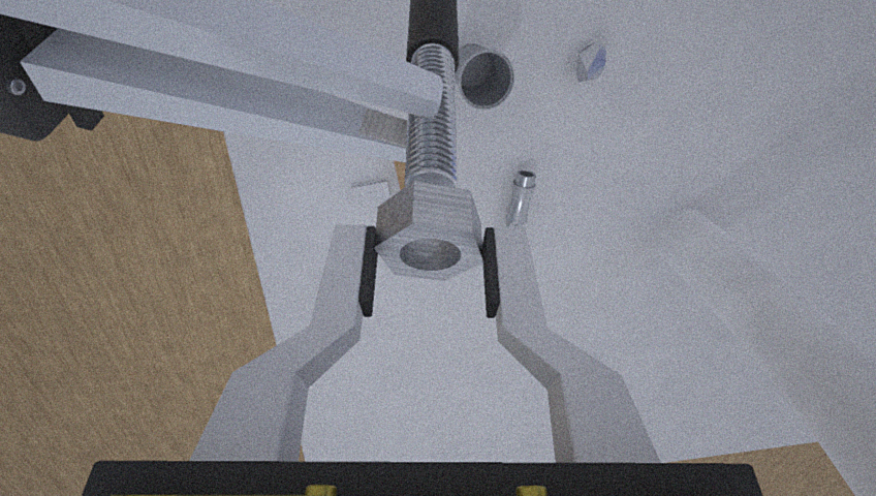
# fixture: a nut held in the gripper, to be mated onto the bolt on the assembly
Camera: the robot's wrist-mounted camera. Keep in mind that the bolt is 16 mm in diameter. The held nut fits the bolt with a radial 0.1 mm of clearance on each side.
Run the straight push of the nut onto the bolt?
Yes. It's lined up and straight, so slide it straight on.
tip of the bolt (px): (430, 189)
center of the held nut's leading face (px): (430, 214)
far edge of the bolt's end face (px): (430, 205)
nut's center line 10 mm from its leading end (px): (430, 244)
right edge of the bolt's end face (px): (455, 189)
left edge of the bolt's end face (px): (405, 189)
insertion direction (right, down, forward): [0.00, -0.84, 0.54]
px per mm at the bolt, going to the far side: 2.3
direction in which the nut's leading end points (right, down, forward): [0.00, -0.84, 0.54]
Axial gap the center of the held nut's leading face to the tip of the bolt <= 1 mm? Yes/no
no
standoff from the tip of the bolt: 8.8 mm
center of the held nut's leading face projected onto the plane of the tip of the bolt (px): (431, 189)
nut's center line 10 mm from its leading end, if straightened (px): (430, 244)
